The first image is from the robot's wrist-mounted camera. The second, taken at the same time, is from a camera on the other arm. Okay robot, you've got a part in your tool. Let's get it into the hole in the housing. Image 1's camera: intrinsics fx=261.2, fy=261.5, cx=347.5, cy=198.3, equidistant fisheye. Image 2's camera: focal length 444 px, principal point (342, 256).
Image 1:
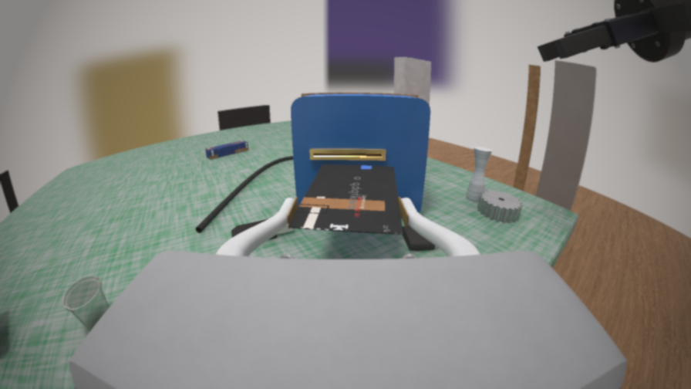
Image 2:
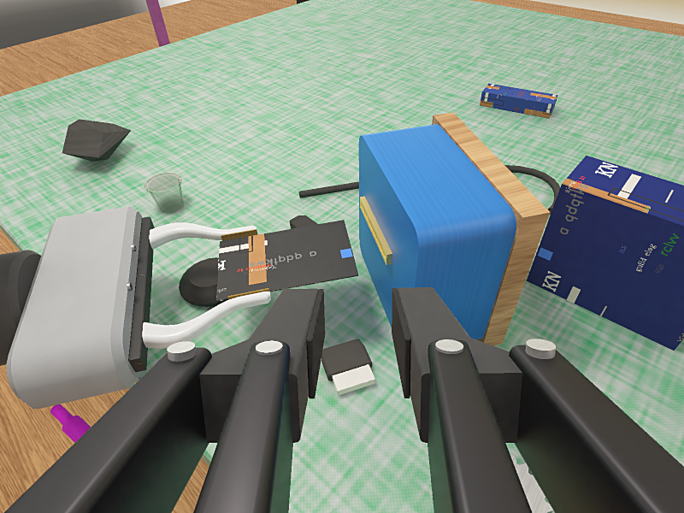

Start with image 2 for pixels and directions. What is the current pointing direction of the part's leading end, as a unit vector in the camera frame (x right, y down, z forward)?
[0.98, -0.18, 0.05]

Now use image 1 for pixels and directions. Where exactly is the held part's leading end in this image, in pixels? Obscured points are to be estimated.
(357, 165)

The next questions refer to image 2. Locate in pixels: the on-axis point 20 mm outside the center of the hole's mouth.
(342, 234)

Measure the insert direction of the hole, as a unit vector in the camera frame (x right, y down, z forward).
[0.97, -0.18, 0.15]

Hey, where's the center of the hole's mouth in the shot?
(372, 228)

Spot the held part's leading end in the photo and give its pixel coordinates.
(350, 245)

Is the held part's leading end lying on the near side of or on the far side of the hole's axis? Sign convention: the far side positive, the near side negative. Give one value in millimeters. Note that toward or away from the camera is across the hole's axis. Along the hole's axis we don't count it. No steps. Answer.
-3

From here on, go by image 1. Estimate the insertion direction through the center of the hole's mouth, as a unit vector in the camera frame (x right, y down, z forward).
[0.03, -0.41, 0.91]

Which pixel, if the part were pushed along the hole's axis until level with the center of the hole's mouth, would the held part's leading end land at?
(357, 159)

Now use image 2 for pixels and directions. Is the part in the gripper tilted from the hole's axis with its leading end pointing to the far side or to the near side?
near side

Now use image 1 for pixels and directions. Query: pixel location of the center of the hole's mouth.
(347, 154)

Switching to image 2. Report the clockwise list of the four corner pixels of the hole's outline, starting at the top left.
(360, 202), (385, 255), (384, 258), (360, 205)

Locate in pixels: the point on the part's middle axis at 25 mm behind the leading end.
(312, 252)

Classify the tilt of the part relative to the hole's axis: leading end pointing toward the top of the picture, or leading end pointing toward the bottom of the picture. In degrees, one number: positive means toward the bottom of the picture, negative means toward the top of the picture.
0

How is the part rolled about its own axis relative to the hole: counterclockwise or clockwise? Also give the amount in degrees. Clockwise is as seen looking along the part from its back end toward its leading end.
0 degrees

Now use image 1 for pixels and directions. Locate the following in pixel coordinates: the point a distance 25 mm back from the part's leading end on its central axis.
(355, 178)

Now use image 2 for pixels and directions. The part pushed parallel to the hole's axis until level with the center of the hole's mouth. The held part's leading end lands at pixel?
(375, 241)

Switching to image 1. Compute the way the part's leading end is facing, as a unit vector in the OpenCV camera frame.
[0.11, -0.46, 0.88]
